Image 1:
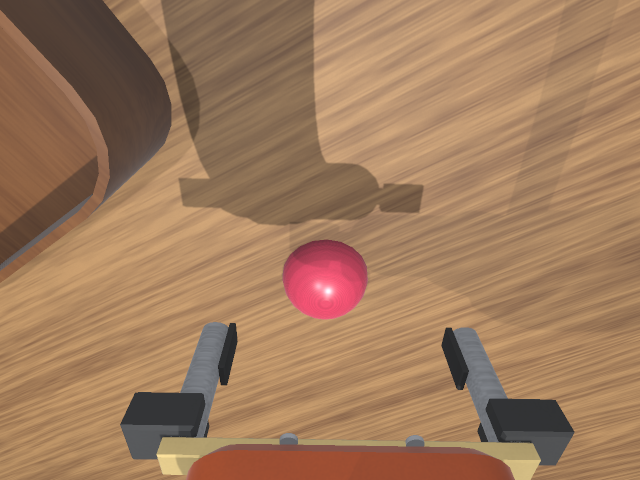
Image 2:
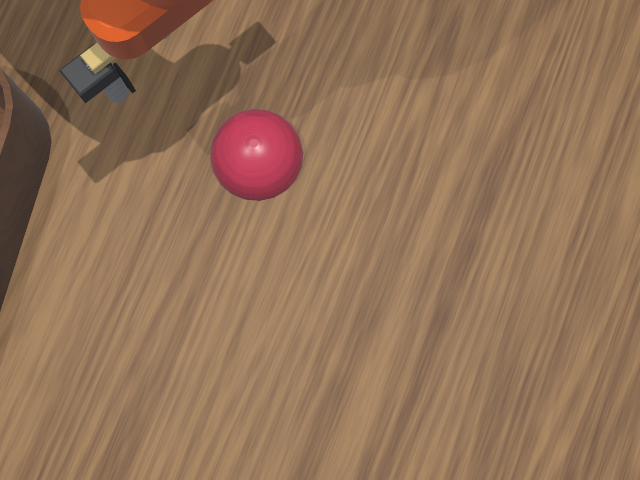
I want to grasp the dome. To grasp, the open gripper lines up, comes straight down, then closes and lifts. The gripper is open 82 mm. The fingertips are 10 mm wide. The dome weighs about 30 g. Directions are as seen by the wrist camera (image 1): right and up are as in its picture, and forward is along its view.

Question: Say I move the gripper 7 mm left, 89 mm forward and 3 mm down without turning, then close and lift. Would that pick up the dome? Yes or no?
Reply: No
